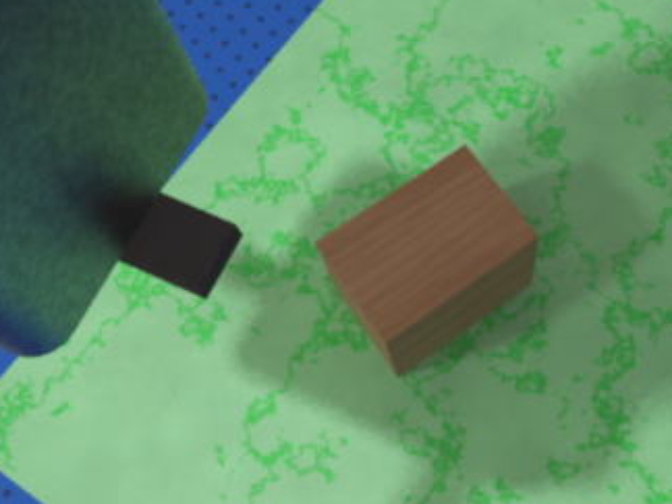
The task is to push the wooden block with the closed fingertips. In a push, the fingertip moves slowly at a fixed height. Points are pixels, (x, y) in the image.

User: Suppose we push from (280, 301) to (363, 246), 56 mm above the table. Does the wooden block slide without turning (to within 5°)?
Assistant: No.
